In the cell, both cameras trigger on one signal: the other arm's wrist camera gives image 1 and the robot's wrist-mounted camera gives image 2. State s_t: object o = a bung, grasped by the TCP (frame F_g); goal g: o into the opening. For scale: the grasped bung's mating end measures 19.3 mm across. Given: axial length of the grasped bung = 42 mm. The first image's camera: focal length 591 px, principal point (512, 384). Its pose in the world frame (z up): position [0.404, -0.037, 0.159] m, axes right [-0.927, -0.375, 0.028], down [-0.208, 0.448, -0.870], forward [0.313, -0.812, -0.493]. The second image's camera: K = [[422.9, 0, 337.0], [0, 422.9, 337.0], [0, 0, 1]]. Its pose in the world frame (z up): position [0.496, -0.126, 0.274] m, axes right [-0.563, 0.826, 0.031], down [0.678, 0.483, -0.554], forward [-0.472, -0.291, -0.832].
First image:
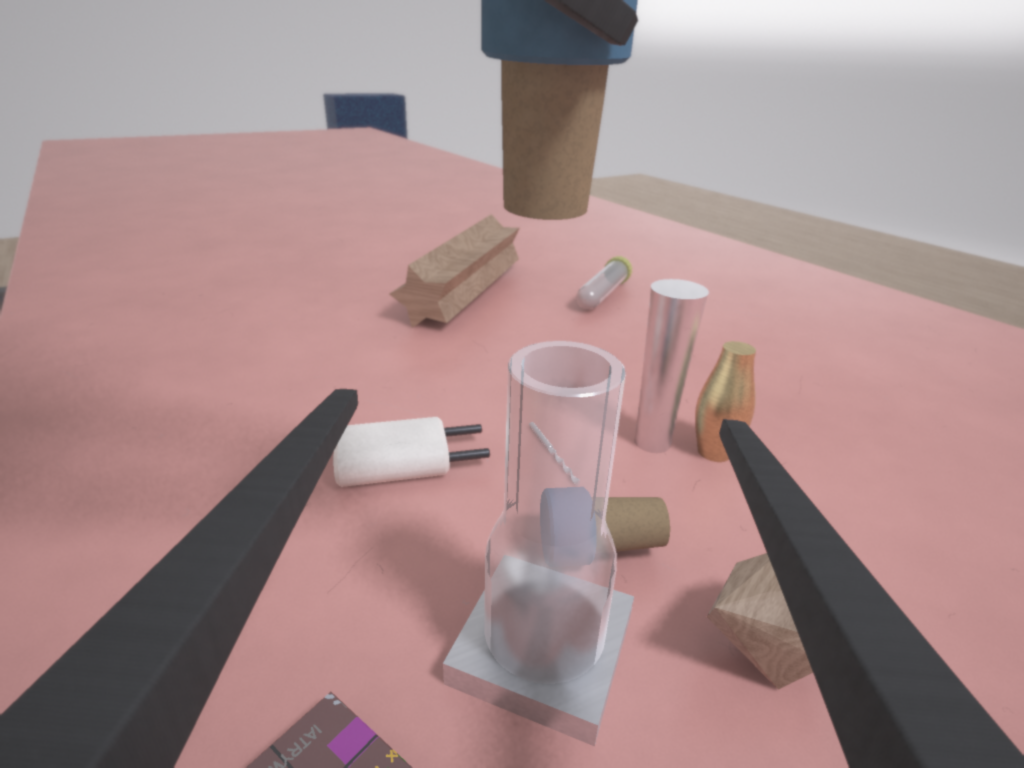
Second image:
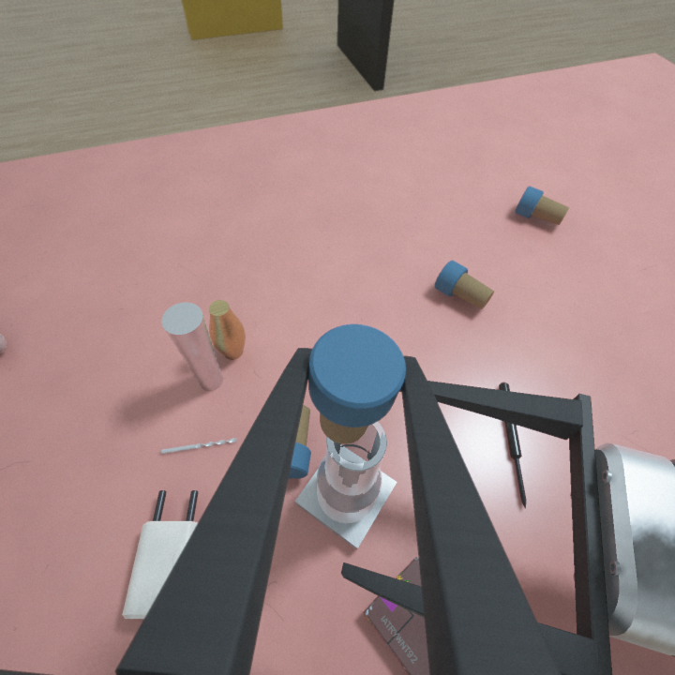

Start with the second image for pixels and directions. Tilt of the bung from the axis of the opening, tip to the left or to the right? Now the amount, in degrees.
Left, 3 degrees

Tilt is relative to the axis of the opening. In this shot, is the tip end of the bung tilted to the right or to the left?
It's tilted to the left.

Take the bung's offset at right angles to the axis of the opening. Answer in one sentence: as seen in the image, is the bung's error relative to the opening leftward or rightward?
Its error is leftward.

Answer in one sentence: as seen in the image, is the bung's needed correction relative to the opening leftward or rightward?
Its needed correction is rightward.

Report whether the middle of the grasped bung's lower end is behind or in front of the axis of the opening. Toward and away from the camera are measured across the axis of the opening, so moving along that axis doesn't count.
In front

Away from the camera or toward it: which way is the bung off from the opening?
toward
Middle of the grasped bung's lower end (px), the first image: (545, 207)
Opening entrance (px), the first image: (566, 365)
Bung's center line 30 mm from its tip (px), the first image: (556, 38)
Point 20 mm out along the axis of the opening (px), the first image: (573, 280)
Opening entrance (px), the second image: (356, 440)
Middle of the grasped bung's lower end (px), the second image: (343, 420)
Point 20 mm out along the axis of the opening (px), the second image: (360, 422)
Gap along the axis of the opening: 33 mm
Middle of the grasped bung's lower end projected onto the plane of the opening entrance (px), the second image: (340, 451)
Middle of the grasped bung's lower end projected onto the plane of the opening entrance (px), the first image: (537, 353)

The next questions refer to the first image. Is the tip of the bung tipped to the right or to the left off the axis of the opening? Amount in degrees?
Left, 1 degree
